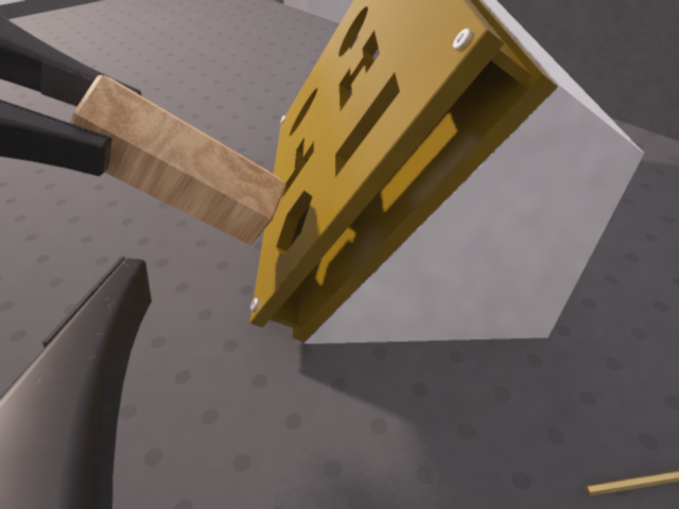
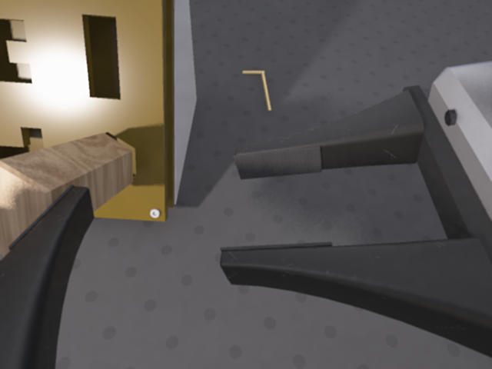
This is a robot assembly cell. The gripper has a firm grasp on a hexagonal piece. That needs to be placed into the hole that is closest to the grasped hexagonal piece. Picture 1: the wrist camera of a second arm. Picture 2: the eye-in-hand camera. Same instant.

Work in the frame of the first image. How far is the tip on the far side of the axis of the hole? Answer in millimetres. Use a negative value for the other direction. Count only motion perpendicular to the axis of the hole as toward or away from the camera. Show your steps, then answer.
The first image: tip at (266, 211), hole at (293, 222)
The second image: tip at (105, 164), hole at (109, 161)
Let g be the gap along the axis, d the offset away from the first image's camera, and s the offset downward in the first image
s ≈ 0.2 mm
In the first image it looks 11.3 mm out along the axis: 0.96 g + 0.27 d = 11.3
In the second image it looks 2.3 mm out along the axis: 0.46 g + 0.89 d - 0.01 s = 2.3
Solving: g = 12.9 mm, d = -4.1 mm
Answer: -4.1
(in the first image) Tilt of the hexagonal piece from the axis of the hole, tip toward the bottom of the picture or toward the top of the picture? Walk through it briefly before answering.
Tip at (266, 211)
50 mm back along its center line: (138, 141)
If it were straight, that would be at (134, 150)
The difference has a component of 10.0 px toward the top of the picture
At about 2.93 px/mm, that's 10.0 / 2.93 = 3.4 mm
Its back end leans asin(3.4 / 50) = 4° that way, so its tip points toward the bottom of the picture
Answer: down
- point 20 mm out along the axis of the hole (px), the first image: (247, 201)
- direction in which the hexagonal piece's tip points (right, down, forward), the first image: [0.80, 0.43, 0.42]
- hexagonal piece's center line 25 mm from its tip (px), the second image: (79, 176)
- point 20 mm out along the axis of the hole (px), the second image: (92, 172)
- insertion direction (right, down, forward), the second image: [0.00, -0.34, 0.94]
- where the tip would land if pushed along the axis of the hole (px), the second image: (115, 157)
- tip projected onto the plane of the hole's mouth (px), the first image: (295, 224)
